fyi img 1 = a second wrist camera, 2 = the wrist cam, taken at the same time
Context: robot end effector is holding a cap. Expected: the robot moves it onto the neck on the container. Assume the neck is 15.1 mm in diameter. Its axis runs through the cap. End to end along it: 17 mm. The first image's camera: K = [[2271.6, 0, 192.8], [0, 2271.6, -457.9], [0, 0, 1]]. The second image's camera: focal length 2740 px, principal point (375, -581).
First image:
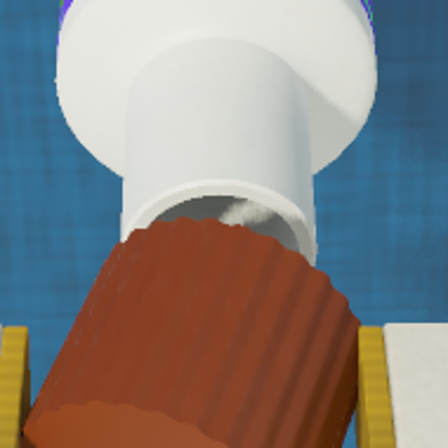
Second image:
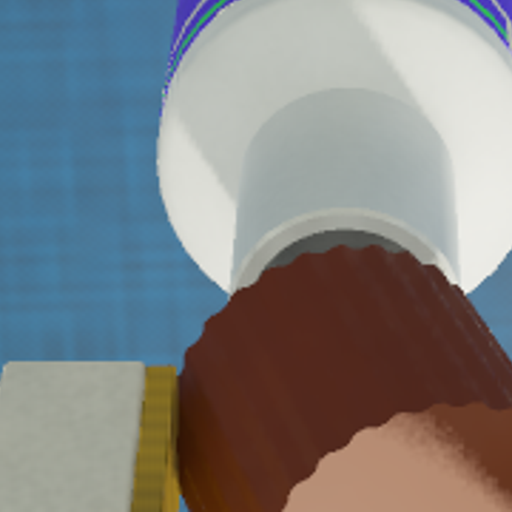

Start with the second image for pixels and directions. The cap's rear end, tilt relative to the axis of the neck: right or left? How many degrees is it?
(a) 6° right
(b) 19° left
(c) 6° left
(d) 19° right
d

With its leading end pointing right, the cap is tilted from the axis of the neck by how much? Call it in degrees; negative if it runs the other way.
-19

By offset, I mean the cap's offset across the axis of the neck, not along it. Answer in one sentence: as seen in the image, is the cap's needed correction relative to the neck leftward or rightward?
Its needed correction is rightward.

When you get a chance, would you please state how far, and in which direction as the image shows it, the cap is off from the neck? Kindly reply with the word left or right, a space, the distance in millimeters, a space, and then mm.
left 0.9 mm

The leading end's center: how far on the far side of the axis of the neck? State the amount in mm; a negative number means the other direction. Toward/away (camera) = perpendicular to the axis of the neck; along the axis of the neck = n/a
0.9
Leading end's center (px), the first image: (231, 325)
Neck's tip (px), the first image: (218, 254)
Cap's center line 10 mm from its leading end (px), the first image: (187, 431)
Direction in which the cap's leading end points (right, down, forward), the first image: [0.33, -0.46, 0.83]
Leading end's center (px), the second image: (329, 399)
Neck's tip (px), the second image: (344, 315)
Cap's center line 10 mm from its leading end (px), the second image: (383, 494)
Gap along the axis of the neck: 7.8 mm
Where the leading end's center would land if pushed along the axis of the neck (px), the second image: (331, 327)
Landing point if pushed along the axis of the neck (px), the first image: (230, 246)

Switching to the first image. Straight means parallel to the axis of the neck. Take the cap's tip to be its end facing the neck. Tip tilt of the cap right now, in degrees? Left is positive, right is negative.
-19°

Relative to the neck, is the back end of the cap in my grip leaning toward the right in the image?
No
